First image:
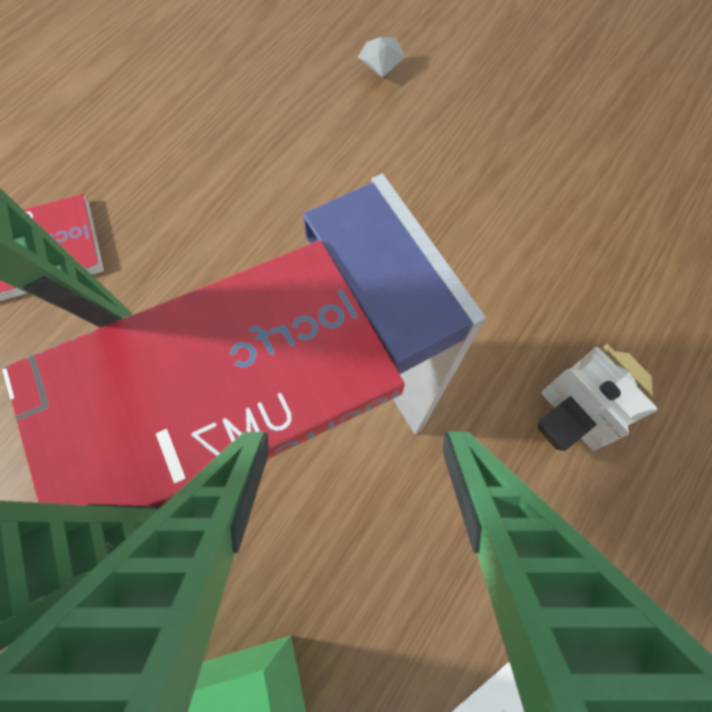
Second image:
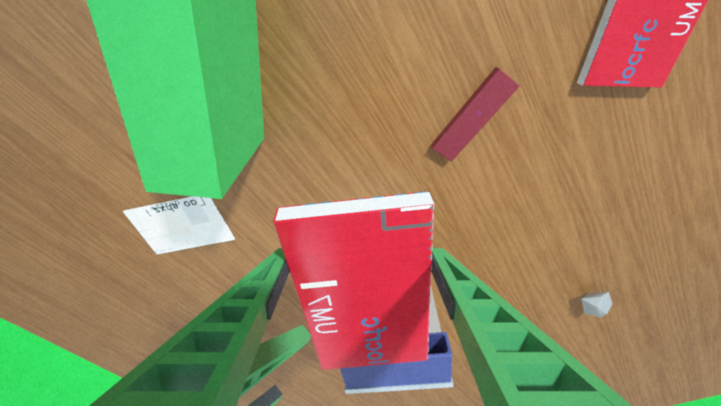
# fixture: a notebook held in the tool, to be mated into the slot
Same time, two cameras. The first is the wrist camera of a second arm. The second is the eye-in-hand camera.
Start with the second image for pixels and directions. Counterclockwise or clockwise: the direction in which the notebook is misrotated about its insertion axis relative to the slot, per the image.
counterclockwise

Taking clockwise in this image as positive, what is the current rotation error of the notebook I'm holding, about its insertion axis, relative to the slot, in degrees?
-3°

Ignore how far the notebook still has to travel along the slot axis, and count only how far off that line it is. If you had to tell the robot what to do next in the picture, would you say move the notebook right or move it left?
I'd say move it right.

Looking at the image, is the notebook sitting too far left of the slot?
Yes

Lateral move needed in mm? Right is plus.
11.0 mm

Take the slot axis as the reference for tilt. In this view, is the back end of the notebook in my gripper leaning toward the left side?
No

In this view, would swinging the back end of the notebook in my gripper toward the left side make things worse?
No

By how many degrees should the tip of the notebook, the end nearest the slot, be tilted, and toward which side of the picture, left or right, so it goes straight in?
2° to the right

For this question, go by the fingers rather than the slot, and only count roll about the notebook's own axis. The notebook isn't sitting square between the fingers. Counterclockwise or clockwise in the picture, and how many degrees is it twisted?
Counterclockwise, 2°

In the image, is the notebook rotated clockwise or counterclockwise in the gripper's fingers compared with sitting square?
counterclockwise

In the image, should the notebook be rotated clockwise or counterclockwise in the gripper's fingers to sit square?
clockwise

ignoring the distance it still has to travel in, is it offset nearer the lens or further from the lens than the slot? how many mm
nearer the lens, 4.3 mm

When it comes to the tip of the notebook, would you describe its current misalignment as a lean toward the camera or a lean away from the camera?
Away

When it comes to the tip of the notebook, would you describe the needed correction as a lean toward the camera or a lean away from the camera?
Toward
